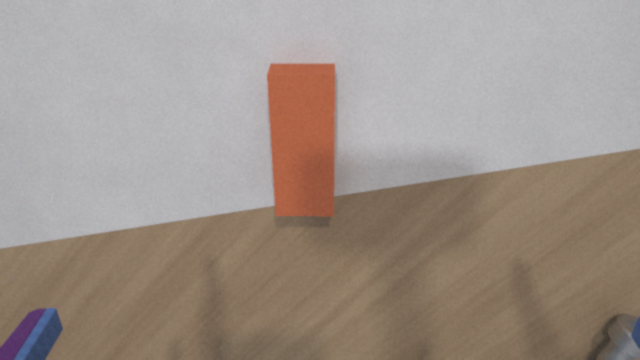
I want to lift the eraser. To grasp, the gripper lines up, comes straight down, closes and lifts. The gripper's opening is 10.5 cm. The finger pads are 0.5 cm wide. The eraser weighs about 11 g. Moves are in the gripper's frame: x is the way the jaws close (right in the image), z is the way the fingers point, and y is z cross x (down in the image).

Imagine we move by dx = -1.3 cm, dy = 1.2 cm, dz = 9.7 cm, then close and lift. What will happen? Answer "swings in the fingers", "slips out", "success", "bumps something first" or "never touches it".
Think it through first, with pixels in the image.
Open fingertips: [155, 142] and [452, 144]
Their height above the table: 0.7 cm
Way in: clear.
The fingers overlap it by 0.5 cm from their tips.
Width at the pads: 2.1 cm
Once gripped, the pads press on it head-on.
Weight: about 11 g
Center of mass: [303, 143], 0.1 cm horizontally from the middle of where it's gripped
The pads can hold that.
Answer: success

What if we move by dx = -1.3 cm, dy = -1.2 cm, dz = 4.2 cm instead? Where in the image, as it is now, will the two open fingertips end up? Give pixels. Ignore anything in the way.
[73, 154] and [509, 156]

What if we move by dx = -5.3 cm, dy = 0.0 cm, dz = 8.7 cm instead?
[16, 122] and [336, 123]

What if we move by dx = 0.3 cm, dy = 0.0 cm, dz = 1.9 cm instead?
[110, 254] and [602, 258]

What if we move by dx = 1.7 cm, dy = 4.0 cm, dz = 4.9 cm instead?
[221, 297] and [573, 301]
